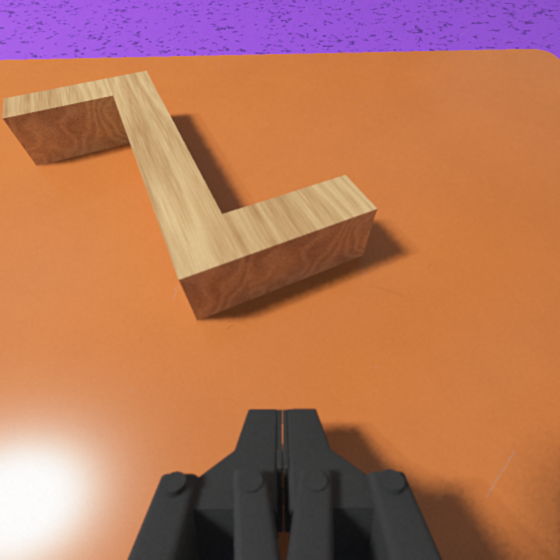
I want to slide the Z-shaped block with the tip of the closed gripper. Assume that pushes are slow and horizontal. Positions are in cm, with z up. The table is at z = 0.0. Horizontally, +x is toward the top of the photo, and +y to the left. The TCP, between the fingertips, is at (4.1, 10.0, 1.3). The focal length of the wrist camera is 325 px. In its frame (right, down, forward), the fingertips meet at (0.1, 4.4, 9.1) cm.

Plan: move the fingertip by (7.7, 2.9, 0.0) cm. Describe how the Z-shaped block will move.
It slides along with almost no turn.

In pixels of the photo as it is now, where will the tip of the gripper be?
(212, 236)

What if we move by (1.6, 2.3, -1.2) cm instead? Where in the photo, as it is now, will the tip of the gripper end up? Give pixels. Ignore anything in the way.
(215, 392)
